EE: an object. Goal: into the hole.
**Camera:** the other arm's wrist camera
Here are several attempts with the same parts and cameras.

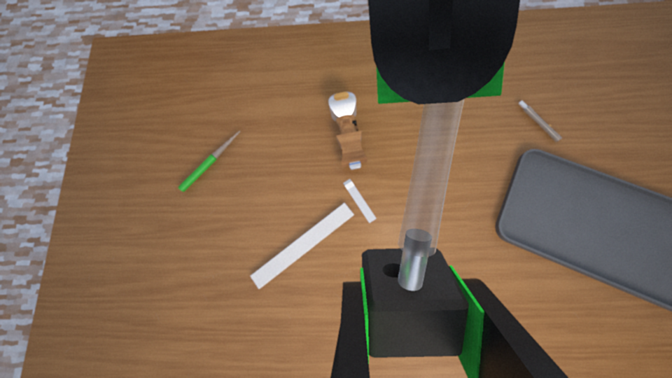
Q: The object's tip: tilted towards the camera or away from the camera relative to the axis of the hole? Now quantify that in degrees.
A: 2° towards

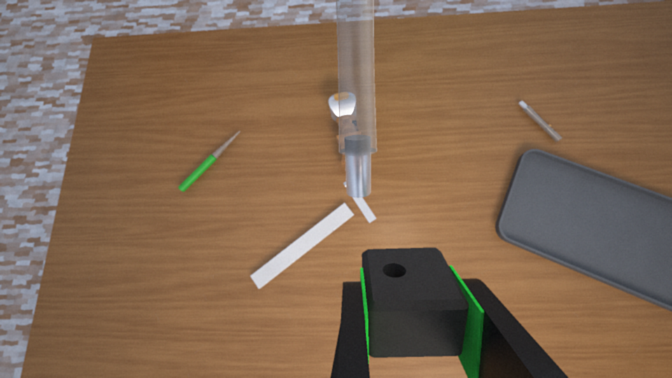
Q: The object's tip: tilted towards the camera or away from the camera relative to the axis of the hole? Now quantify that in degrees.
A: 0°

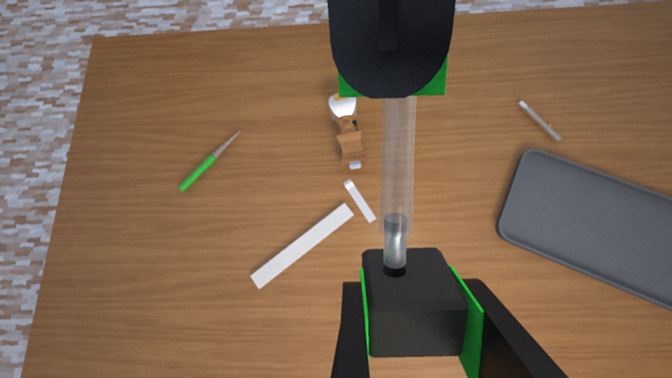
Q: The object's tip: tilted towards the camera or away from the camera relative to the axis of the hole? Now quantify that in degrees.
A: 0°

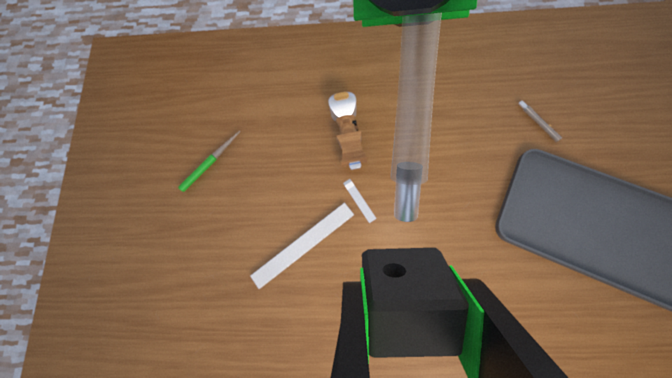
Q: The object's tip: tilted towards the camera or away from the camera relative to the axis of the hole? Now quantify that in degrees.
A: 1° away

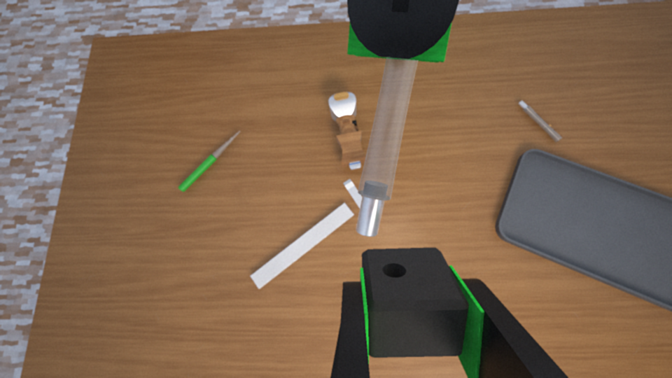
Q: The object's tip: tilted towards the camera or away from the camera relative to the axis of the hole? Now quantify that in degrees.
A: 9° towards

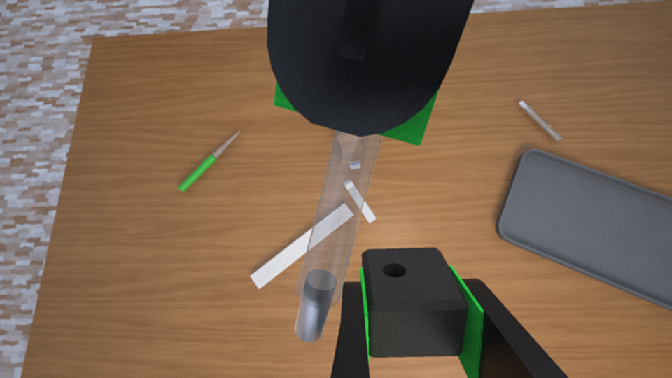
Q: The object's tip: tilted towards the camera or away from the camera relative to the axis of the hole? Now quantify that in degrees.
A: 1° away

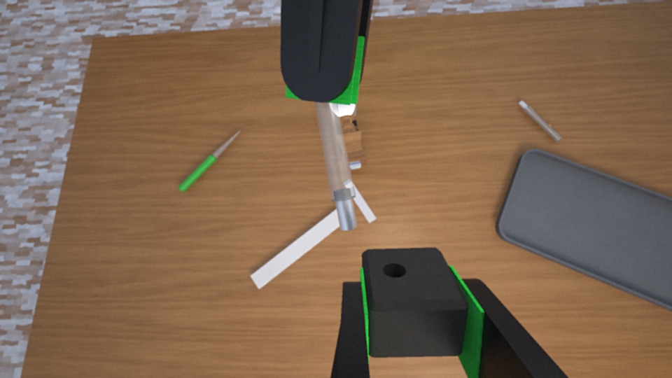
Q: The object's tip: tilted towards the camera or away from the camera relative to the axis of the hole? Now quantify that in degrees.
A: 14° towards

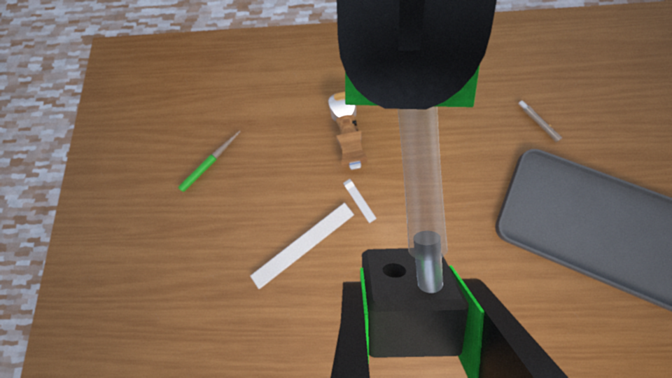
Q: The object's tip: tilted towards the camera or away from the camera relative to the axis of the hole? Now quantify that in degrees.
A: 3° away
